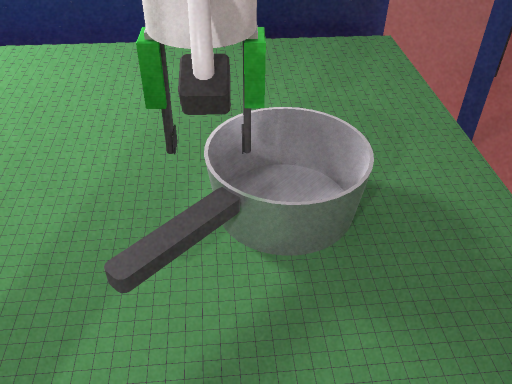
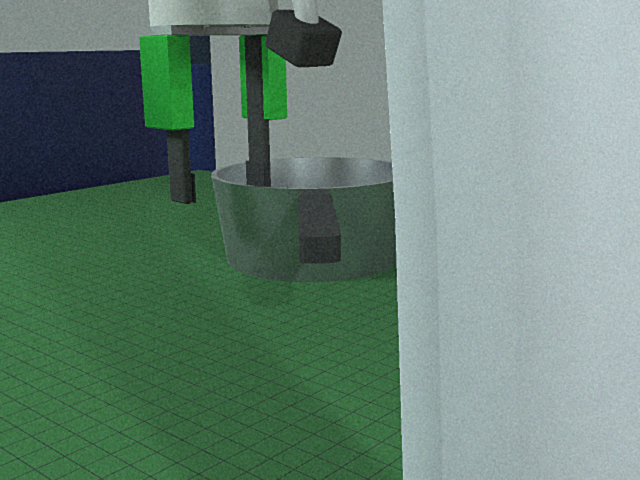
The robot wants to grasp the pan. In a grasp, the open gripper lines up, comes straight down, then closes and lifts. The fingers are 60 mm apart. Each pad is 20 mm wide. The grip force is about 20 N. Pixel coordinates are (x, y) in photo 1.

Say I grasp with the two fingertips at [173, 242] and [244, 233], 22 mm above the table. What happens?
A finger hits the pan on the way in.
